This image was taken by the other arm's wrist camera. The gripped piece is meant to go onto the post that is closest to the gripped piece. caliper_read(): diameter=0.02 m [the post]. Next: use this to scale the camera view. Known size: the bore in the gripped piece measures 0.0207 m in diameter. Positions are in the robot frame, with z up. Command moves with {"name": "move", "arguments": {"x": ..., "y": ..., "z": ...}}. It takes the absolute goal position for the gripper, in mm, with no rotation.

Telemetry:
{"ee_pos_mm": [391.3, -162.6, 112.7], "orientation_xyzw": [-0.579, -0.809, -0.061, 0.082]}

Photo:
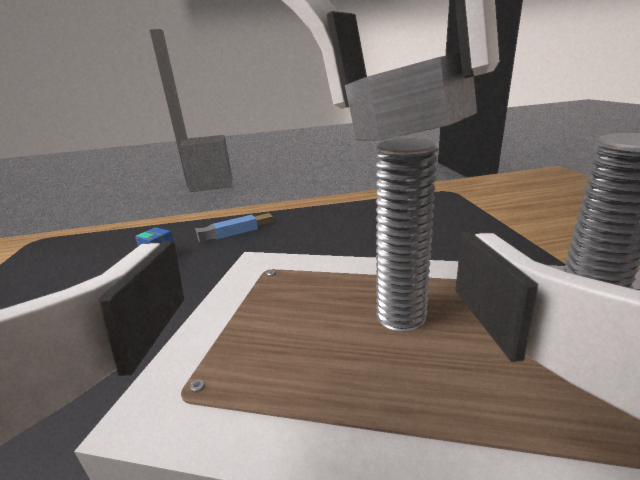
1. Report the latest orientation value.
[-0.579, -0.809, -0.061, 0.082]
